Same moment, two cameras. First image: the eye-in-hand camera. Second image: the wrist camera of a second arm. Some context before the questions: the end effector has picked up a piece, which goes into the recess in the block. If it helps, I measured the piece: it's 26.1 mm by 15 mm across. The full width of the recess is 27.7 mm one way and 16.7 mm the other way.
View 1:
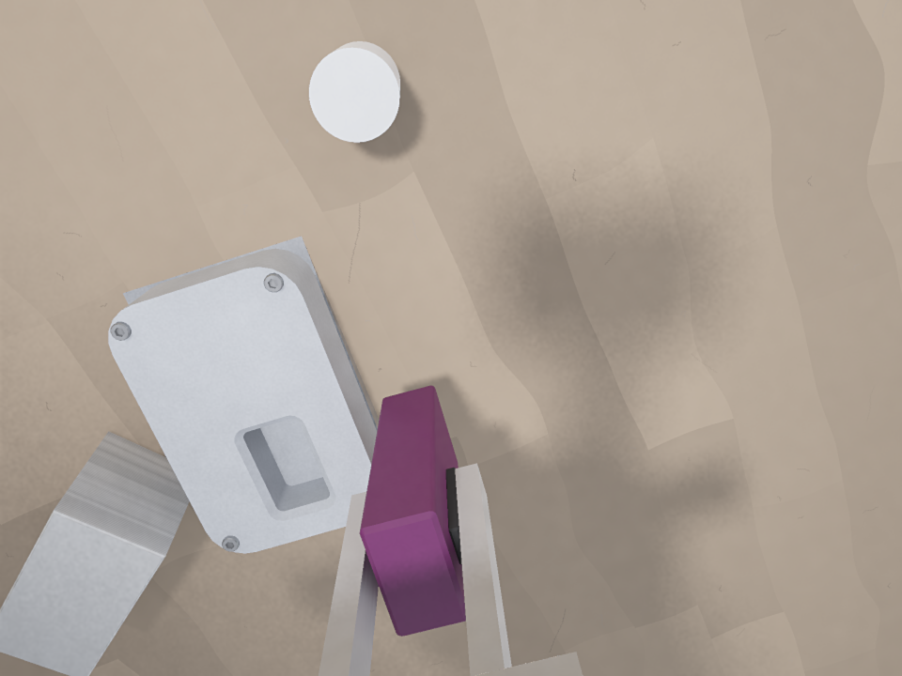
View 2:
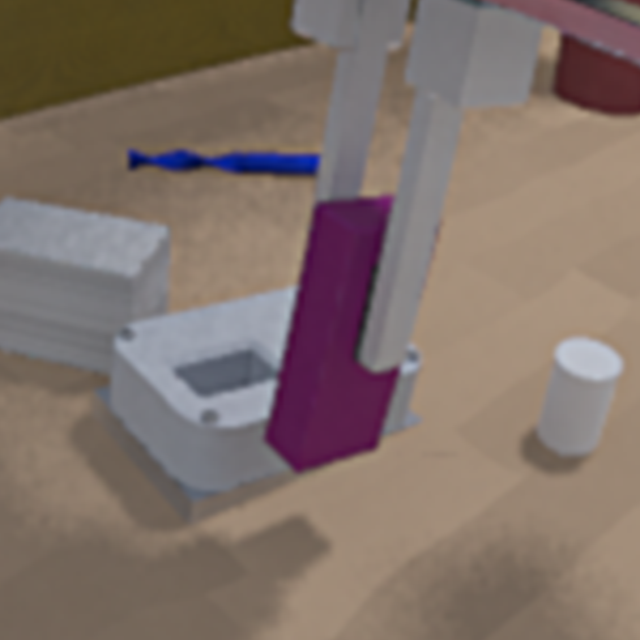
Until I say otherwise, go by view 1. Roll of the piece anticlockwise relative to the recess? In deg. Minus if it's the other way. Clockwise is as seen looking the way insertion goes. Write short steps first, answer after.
Across its tip, its midline runs from (398, 437) to (443, 425)
Matched to the recess, that would run from (398, 438) to (443, 424)
So it's rolled about 2° clockwise
Answer: -2

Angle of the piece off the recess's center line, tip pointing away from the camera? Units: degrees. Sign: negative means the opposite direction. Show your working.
Tip at (420, 431)
50 mm back along its center line: (417, 536)
If it were straight, that would be at (418, 544)
The difference has a component of 7.5 px nearer to the camera
At about 4.0 px/mm, that's 7.5 / 4.0 = 1.9 mm
Its back end leans asin(1.9 / 50) = 2° that way, so its tip points further from the camera
Answer: 2

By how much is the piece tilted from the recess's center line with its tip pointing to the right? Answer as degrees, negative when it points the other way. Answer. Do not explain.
1

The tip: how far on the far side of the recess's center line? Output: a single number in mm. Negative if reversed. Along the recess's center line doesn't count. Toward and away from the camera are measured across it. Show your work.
View 1: tip at (420, 431), recess at (286, 469)
View 2: tip at (320, 447), recess at (228, 367)
Let g be the gap along the axis, d the offset away from view 1's camera, and s the offset to the right in view 1
s ≈ 34.8 mm
In view 1 it looks -21.0 mm out along the axis: 0.55 g + 0.83 d - 0.13 s = -21.0
In view 2 it looks -16.4 mm out along the axis: 0.84 g - 0.08 d - 0.53 s = -16.4
Solving: g = 0.5 mm, d = -20.2 mm
Answer: -20.2

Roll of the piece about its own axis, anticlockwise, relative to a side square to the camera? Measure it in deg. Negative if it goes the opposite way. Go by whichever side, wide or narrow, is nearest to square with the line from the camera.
18

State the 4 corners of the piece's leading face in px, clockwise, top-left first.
(385, 399), (431, 387), (454, 462), (410, 473)

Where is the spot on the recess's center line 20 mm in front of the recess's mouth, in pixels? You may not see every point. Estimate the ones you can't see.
(271, 510)

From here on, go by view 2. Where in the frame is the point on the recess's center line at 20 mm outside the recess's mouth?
(237, 303)

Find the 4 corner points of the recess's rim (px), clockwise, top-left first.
(168, 362), (251, 341), (286, 371), (202, 395)

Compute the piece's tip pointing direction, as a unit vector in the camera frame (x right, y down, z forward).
[-0.14, 0.89, 0.43]

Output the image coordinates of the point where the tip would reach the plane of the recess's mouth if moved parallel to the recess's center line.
(319, 449)

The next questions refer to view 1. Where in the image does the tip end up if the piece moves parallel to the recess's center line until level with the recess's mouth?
(420, 430)
